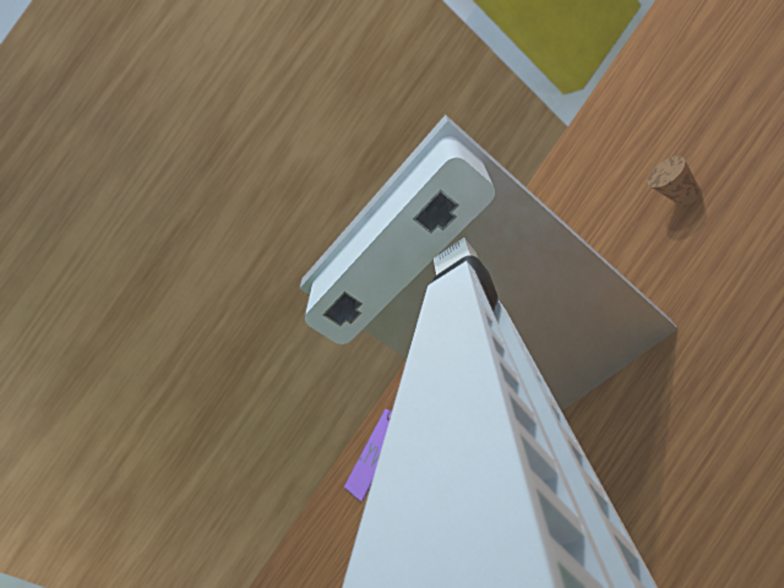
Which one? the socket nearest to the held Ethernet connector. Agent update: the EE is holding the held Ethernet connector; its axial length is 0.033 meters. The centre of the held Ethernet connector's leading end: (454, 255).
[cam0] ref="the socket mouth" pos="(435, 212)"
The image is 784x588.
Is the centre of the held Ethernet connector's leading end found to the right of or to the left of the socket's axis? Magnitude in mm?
3.1 mm right
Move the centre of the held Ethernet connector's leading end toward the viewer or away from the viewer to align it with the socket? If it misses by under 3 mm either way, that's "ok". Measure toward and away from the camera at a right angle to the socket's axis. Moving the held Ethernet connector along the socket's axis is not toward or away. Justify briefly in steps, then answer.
Tip at (454, 255), socket at (435, 212)
Gap along the axis ≈ 9.6 mm
Pushed straight in, it lands at (451, 240)
Its miss has a component of 31.5 px away from the viewer
Scale that way ≈ 2.81 px/mm
Offset = 31.5 / 2.81 = 11.2 mm
=> toward
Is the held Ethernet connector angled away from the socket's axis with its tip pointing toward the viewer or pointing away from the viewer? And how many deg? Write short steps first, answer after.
Tip at (454, 255)
10 mm back along its center line: (458, 270)
If it were straight, that would be at (458, 271)
The difference has a component of 0.6 px toward the viewer
At about 2.9 px/mm, that's 0.6 / 2.9 = 0.2 mm
Its tail end leans asin(0.2 / 10) = 1° that way, so its tip points away from the viewer
=> 1° away
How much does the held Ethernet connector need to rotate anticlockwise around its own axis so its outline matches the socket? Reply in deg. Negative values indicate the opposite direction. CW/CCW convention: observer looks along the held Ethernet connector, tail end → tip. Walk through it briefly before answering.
Across its tip, its midline runs from (439, 265) to (470, 244)
Matched to the socket, that would run from (441, 267) to (467, 242)
So it's rolled about 12° clockwise
=> 12
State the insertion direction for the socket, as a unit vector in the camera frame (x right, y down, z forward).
[-0.01, -0.54, 0.84]
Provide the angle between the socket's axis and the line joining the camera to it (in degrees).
24
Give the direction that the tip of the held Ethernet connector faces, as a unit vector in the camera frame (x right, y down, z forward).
[-0.02, -0.52, 0.85]
